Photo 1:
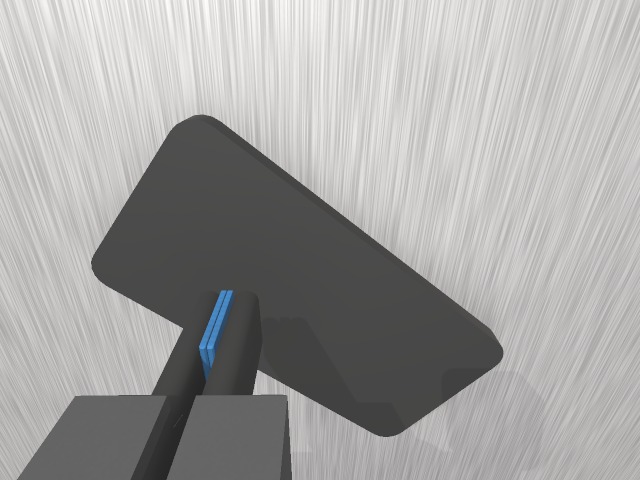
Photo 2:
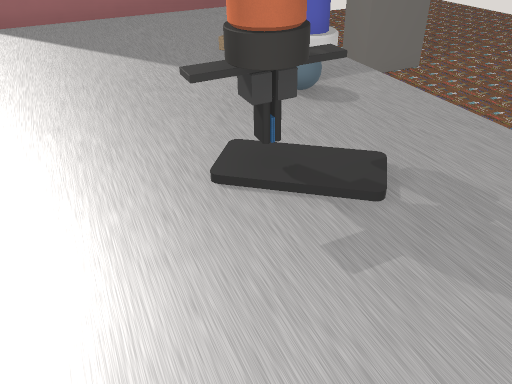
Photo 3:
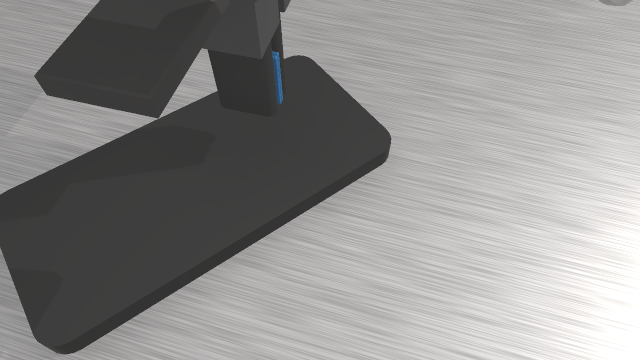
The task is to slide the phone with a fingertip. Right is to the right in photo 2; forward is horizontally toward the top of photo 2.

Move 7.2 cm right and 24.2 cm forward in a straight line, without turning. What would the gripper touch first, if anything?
The ball
